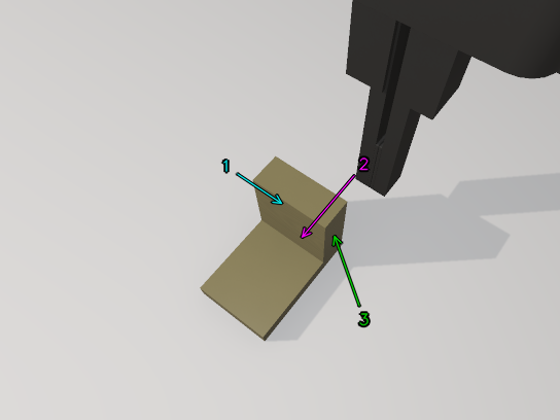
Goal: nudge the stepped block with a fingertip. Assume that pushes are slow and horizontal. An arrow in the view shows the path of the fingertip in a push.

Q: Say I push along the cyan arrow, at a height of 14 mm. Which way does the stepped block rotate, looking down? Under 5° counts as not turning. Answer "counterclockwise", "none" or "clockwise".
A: clockwise

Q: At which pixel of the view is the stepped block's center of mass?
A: [287, 238]
